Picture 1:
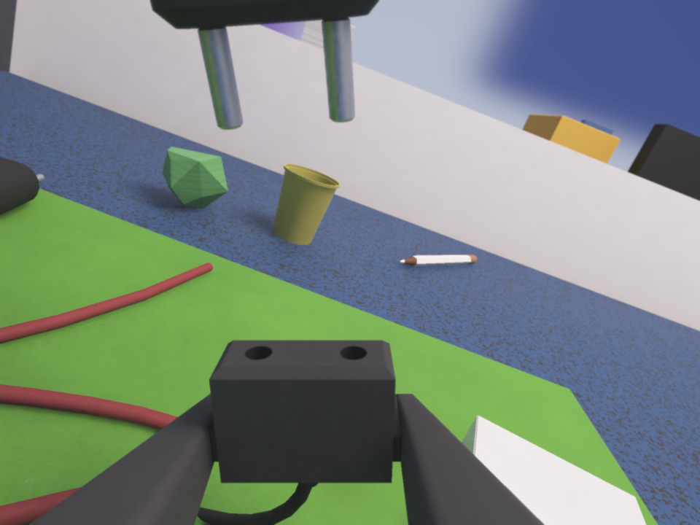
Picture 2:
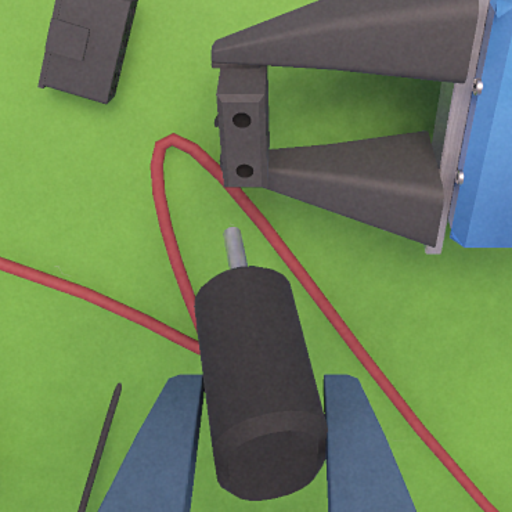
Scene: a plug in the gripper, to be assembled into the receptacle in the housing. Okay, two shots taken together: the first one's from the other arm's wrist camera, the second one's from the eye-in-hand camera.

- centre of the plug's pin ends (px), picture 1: (286, 123)
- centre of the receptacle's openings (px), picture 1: (306, 352)
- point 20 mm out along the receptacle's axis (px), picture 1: (302, 257)
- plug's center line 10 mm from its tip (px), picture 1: (278, 59)
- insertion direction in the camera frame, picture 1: [0.00, 0.95, 0.32]
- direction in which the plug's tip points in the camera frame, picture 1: [0.06, 0.86, 0.51]
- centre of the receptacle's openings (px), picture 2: (243, 146)
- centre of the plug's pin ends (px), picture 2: (233, 257)
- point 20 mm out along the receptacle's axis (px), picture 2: (239, 189)
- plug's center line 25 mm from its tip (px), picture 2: (249, 340)
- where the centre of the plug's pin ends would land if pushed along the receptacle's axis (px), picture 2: (243, 151)
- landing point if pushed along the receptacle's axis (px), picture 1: (296, 352)
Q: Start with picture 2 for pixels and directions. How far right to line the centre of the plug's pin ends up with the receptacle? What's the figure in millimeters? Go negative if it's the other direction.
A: 0
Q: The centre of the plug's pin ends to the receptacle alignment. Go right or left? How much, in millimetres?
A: 0 mm
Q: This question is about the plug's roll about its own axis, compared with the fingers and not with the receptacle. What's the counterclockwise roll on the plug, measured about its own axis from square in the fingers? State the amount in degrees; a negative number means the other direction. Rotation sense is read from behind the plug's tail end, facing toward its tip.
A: 0
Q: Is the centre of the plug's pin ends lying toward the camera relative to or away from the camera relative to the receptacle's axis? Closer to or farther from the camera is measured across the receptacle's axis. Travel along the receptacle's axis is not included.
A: away
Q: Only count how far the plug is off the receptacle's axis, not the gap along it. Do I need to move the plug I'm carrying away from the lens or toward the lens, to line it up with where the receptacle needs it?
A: I need to move it toward the lens.
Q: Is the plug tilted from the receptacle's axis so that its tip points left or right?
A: left
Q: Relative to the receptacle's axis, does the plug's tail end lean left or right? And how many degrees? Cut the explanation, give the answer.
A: 12° right
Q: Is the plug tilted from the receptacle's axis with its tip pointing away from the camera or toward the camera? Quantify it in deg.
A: 2° toward
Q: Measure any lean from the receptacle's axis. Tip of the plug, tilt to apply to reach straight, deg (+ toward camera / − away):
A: -2°
